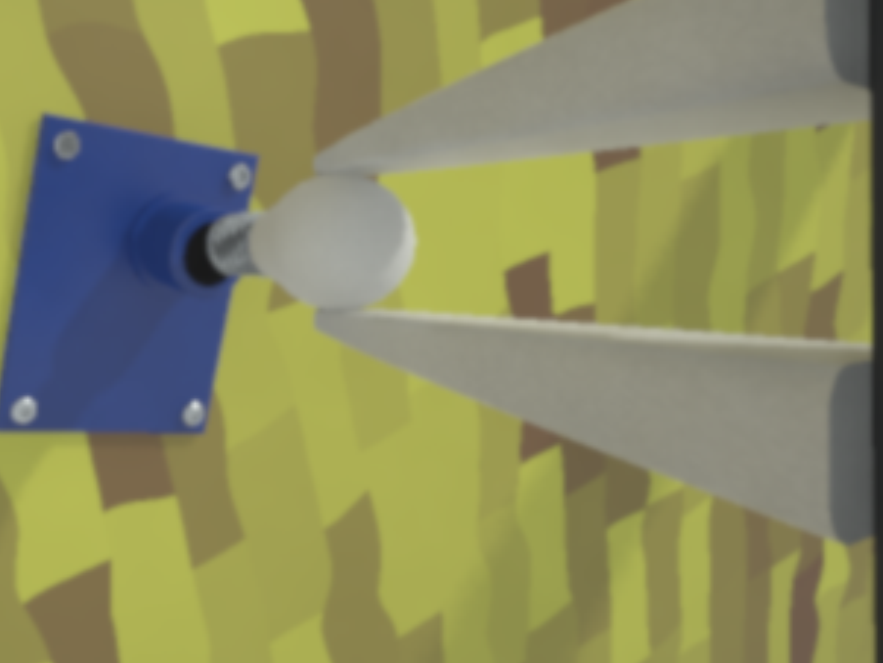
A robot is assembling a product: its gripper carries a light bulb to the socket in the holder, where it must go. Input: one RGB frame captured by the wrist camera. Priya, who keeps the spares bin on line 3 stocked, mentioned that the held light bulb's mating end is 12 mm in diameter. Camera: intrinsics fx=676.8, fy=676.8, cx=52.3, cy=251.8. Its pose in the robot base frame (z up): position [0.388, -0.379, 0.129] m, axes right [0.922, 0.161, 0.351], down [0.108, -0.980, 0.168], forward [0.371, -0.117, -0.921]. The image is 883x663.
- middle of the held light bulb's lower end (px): (231, 244)
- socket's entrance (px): (211, 254)
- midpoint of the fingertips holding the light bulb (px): (328, 242)
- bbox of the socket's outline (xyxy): [182, 220, 240, 287]
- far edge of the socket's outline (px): (238, 261)
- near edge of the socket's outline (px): (184, 246)
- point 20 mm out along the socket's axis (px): (279, 274)
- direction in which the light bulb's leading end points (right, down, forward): [-0.42, 0.01, 0.91]
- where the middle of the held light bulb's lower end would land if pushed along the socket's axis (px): (223, 242)
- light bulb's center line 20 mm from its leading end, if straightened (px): (302, 263)
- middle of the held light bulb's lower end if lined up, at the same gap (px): (219, 256)
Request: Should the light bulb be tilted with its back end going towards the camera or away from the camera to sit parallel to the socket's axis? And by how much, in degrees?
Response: 1 degree towards
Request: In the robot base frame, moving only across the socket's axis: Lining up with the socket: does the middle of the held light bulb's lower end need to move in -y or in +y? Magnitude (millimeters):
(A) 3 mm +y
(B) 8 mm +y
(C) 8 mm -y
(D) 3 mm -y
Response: D
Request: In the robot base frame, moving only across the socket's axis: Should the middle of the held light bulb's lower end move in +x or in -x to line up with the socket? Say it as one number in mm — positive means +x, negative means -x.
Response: -2
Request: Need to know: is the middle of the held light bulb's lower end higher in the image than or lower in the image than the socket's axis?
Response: higher
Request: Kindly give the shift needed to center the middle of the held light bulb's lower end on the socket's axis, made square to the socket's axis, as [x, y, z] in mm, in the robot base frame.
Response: [-2.2, -2.6, 0.0]
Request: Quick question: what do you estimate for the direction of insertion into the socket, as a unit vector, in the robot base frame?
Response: [0.00, 0.00, -1.00]
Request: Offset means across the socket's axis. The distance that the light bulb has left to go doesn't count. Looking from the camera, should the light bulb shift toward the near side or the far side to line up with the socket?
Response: Near side
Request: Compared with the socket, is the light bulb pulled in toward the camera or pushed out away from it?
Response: Pushed out
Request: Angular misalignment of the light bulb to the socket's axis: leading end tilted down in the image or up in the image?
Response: down
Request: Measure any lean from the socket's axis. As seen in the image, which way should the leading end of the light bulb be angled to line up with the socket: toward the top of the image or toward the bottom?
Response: top
